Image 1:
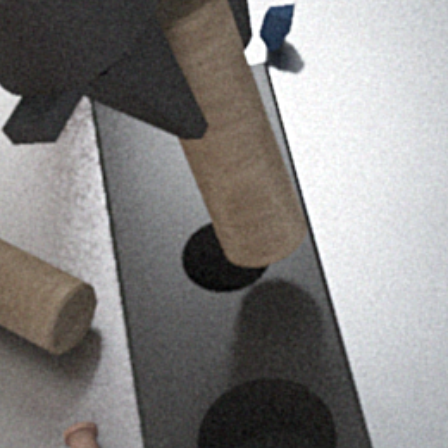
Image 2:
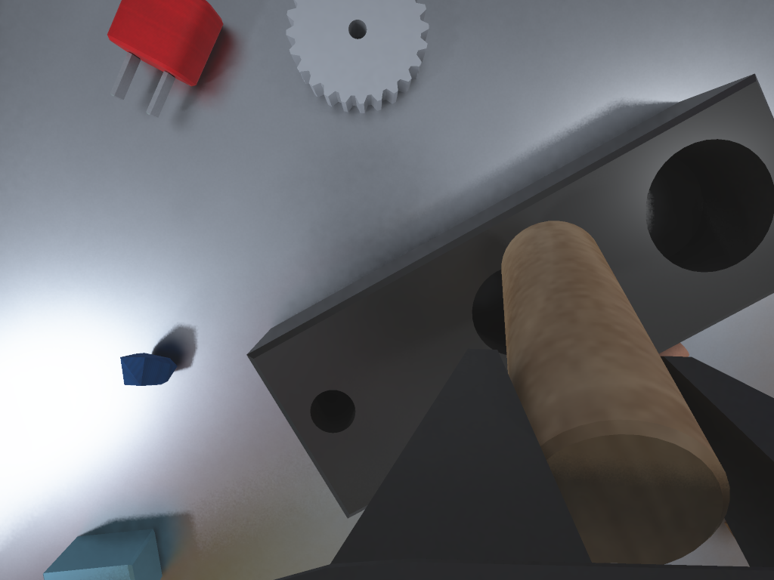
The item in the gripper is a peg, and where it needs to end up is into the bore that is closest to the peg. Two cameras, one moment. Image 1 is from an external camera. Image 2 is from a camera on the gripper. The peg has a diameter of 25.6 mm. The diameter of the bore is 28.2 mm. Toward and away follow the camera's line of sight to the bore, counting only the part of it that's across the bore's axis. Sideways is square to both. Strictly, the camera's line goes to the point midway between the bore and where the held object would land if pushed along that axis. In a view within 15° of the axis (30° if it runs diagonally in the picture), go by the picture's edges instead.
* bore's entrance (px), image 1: (226, 255)
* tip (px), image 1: (266, 241)
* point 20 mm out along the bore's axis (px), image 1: (218, 216)
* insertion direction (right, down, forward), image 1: [0.08, 0.57, 0.82]
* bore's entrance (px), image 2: (517, 311)
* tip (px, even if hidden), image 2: (550, 265)
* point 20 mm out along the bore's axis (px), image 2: (538, 325)
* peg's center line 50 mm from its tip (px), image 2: (580, 369)
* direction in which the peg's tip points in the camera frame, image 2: [0.18, -0.42, 0.89]
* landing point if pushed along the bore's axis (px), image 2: (530, 259)
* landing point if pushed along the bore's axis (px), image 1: (271, 274)
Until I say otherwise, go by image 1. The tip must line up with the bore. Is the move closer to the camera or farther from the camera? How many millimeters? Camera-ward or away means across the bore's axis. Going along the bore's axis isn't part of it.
farther, 9.9 mm
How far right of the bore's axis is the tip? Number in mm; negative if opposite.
+12.7
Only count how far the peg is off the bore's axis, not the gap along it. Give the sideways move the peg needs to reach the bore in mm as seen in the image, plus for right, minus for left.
-12.7 mm
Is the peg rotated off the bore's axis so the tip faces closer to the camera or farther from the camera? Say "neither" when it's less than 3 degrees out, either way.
closer
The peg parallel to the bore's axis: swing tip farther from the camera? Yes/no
yes
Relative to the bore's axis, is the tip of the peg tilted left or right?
right
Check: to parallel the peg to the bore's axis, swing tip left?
yes
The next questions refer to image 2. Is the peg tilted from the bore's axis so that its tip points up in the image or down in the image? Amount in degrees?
up, 20 degrees
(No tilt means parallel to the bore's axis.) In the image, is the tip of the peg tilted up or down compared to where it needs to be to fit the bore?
up
